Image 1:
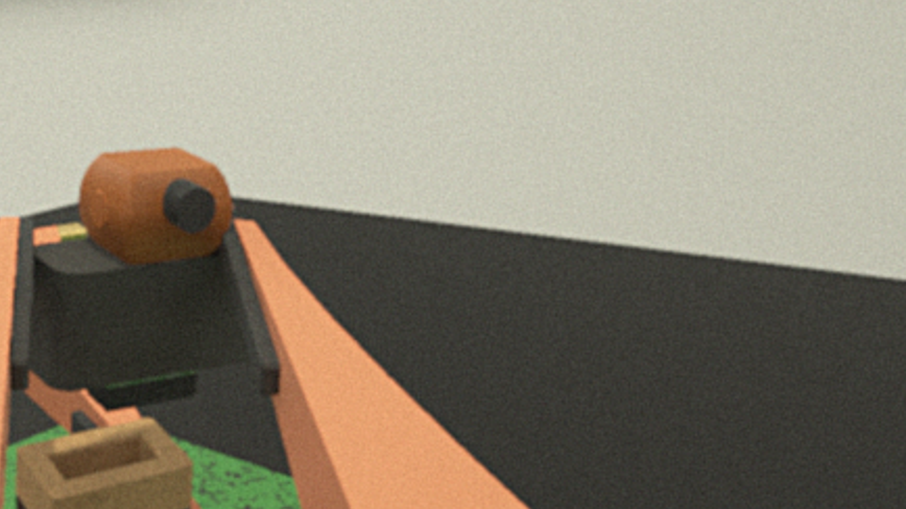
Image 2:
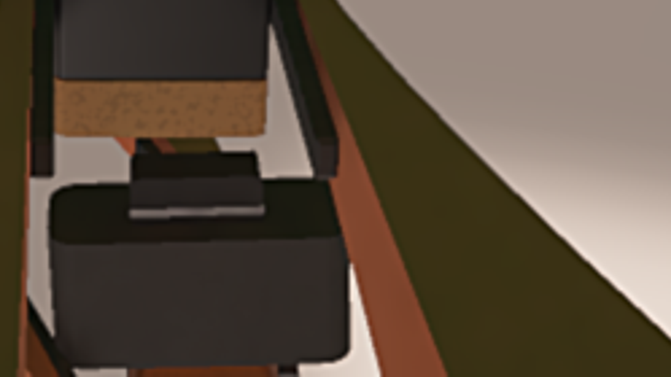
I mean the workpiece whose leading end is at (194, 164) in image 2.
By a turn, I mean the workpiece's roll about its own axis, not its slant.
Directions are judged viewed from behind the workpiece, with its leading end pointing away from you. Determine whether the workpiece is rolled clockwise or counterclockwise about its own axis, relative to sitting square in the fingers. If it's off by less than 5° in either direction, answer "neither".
counterclockwise
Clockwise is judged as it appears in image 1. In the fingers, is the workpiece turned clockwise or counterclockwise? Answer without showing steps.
counterclockwise
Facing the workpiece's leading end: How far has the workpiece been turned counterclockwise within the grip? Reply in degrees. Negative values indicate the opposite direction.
-27
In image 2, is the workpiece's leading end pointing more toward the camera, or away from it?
toward
